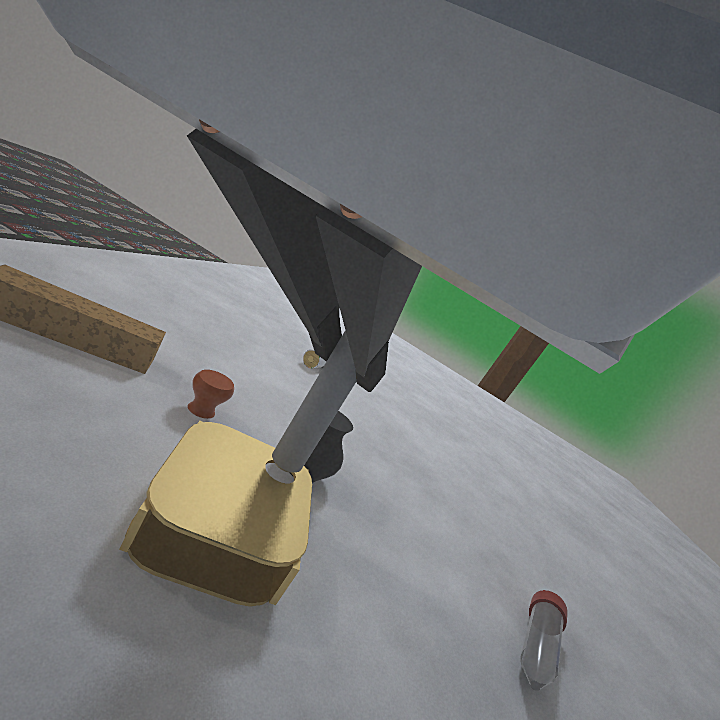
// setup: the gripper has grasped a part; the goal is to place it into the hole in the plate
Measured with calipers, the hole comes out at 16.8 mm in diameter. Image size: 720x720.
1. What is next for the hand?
It's lined up and straight, so slide it straight in.
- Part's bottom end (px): [285, 463]
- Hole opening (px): [280, 471]
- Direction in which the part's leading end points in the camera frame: [-0.51, 0.82, 0.26]
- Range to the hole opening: 20.9 cm
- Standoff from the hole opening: 5.1 mm
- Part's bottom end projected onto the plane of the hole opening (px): [280, 471]
